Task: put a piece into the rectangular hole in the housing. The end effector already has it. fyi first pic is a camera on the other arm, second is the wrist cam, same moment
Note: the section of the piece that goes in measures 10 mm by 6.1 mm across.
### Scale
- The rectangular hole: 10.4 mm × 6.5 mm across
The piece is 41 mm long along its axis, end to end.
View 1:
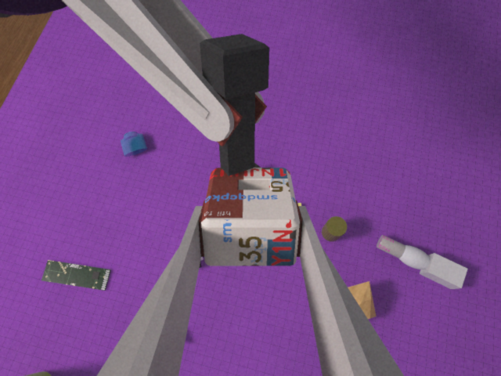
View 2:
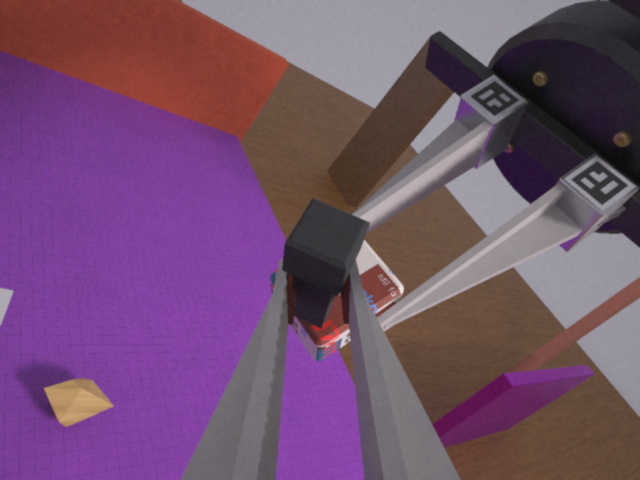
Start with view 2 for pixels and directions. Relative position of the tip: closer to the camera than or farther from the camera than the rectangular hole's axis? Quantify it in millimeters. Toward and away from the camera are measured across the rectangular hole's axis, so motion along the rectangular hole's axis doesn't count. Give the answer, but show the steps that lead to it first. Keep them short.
View 2: tip at (309, 312), rectangular hole at (323, 284)
View 1: tip at (237, 167), rectangular hole at (254, 184)
Let g be the gap along the axis, d the offset away from view 2's camera, and s the offset to the right in view 2
s ≈ -3.3 mm
In view 2 it looks -8.6 mm out along the axis: 0.44 g + 0.9 d + 0.02 s = -8.6
In view 1 it looks 5.6 mm out along the axis: 0.85 g - 0.32 d - 0.41 s = 5.6
Solving: g = 1.2 mm, d = -10.1 mm
So: closer, 10.1 mm
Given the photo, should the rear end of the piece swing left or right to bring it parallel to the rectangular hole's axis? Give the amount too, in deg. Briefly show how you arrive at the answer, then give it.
Tip at (309, 312)
30 mm back along its center line: (322, 257)
If it were straight, that would be at (313, 262)
The difference has a component of 9.3 px right
At about 4.33 px/mm, that's 9.3 / 4.33 = 2.1 mm
Its rear end leans asin(2.1 / 30) = 4° that way, so its tip points left
So: left, 4 degrees
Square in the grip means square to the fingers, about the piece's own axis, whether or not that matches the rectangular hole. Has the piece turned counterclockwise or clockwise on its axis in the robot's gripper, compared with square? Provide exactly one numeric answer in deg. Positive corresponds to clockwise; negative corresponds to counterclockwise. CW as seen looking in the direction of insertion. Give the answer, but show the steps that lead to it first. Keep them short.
Across its tip, its midline runs from (294, 305) to (325, 320)
Square in the fingers, that would run from (292, 312) to (327, 313)
So it's rolled about 25° clockwise
So: +25
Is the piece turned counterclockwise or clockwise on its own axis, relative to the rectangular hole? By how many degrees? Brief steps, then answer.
Across its tip, its midline runs from (294, 305) to (325, 320)
Matched to the rectangular hole, that would run from (300, 299) to (319, 326)
So it's rolled about 31° counterclockwise
So: counterclockwise, 31 degrees
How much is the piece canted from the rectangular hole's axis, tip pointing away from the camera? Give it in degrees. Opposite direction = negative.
-3
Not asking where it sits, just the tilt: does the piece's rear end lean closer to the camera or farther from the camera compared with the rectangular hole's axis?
farther
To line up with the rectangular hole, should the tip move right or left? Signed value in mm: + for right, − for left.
+3.3
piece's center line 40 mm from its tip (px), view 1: (233, 45)
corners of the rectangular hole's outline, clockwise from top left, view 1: (238, 178), (270, 178), (271, 189), (238, 189)
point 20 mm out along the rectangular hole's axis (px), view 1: (255, 125)
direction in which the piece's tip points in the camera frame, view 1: [0.00, 0.80, 0.60]
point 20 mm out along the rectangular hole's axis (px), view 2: (327, 250)
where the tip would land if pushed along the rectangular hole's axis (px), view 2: (309, 314)
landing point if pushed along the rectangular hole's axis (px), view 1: (237, 170)
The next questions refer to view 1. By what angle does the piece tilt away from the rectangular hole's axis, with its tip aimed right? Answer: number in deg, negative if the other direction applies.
0
